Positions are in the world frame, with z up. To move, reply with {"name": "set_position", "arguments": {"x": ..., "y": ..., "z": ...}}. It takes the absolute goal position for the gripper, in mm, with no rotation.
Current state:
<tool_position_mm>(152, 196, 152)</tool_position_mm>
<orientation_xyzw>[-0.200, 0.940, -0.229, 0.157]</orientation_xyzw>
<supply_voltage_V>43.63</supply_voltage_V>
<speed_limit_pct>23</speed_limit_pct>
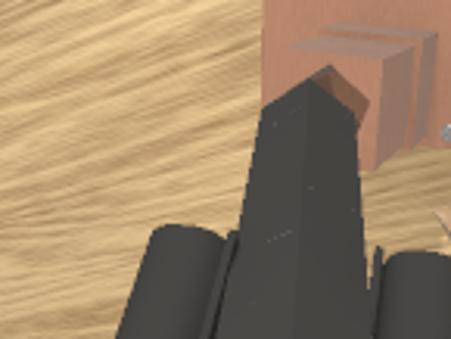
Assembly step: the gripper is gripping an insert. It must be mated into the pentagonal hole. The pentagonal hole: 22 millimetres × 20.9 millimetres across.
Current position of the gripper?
(152, 196, 152)
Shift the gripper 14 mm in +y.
{"name": "set_position", "arguments": {"x": 152, "y": 210, "z": 152}}
